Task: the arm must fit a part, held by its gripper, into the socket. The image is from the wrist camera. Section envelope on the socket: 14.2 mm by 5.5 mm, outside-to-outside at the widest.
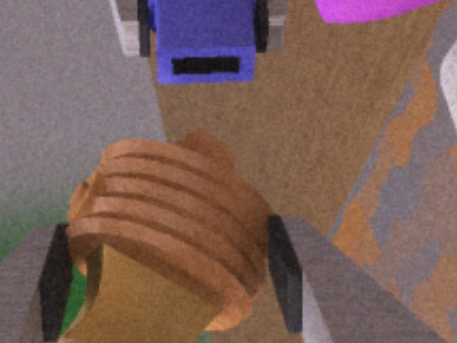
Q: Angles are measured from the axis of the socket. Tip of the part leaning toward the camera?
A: No
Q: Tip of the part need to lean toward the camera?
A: Yes
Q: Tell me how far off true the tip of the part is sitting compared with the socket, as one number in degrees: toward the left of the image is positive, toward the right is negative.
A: -21°
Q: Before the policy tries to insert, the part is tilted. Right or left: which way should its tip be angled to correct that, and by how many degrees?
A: Left, 21 degrees
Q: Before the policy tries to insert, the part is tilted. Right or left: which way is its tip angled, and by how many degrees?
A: Right, 21 degrees
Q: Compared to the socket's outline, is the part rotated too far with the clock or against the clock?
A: with
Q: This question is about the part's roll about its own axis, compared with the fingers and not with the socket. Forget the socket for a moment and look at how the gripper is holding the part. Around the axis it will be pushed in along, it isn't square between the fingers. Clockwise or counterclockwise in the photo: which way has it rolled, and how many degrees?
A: clockwise, 29 degrees
